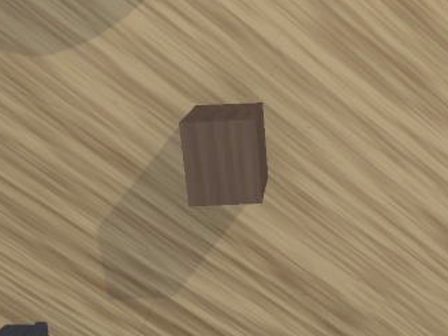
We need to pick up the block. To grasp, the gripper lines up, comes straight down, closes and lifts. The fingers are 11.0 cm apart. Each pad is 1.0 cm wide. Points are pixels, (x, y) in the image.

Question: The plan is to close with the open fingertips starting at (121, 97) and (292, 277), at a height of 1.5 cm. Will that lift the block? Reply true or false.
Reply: false
